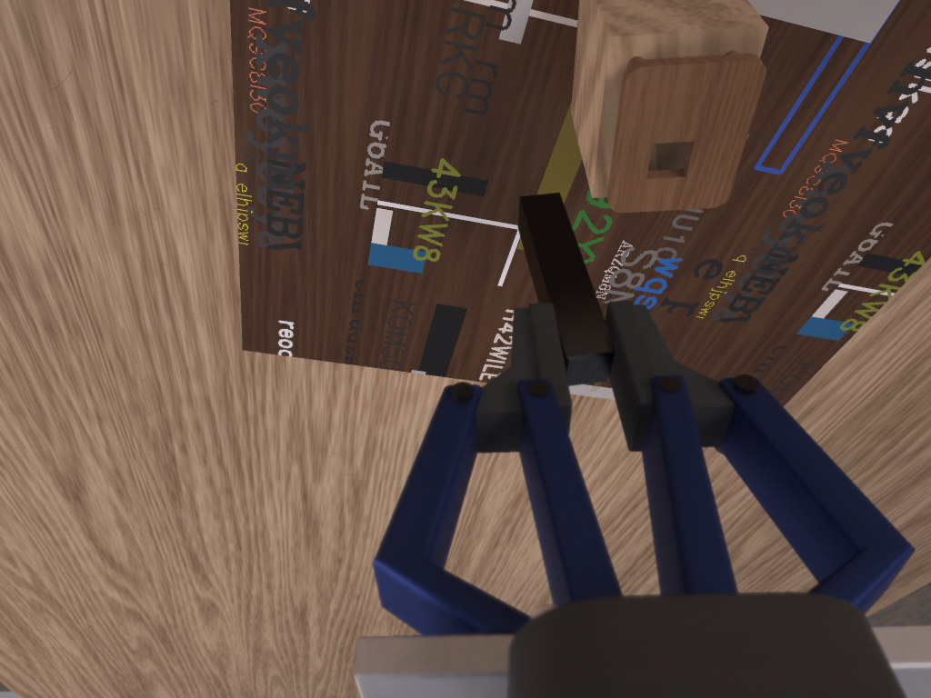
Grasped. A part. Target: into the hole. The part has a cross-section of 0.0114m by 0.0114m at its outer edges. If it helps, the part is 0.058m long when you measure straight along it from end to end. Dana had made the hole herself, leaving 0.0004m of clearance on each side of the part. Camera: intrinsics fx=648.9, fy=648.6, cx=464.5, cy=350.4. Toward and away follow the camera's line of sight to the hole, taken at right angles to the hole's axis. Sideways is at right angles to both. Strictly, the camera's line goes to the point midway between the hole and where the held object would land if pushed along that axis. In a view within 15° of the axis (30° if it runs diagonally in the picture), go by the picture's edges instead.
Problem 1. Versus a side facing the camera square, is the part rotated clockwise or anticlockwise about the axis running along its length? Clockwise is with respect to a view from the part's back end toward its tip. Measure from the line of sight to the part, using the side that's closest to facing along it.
clockwise
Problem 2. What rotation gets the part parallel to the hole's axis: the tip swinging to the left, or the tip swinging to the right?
right
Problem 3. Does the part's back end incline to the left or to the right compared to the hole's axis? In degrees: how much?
5° right
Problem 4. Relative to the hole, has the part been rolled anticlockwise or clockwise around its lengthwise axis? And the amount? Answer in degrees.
1° clockwise
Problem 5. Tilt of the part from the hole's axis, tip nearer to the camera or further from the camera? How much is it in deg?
6° nearer
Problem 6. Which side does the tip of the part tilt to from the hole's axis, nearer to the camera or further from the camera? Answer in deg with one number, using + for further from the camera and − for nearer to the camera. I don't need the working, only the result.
-6
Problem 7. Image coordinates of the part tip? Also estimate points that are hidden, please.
(537, 209)
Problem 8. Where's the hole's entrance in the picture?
(669, 160)
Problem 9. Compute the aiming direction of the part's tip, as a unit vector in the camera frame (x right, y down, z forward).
[-0.13, -0.78, 0.61]
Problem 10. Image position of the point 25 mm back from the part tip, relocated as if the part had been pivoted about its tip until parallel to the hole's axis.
(546, 266)
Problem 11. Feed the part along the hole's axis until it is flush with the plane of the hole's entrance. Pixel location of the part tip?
(532, 170)
